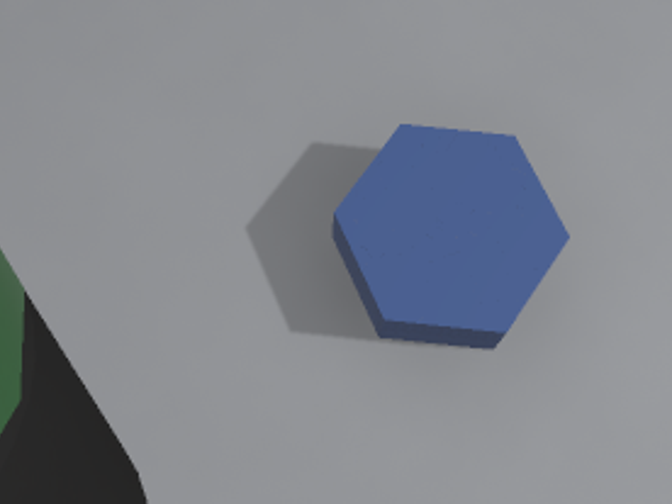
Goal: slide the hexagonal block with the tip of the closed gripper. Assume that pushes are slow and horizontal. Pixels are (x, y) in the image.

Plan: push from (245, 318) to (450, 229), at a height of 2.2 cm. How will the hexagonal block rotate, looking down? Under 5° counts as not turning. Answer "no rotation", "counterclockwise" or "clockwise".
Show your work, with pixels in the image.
In the image, it goes mostly right.
The center of mass is at (446, 236). Projected to the push's height, it's at (449, 229).
The push's line passes through the center of mass.
Pushing right, through the center of mass, slides it with almost no turn.
Answer: no rotation
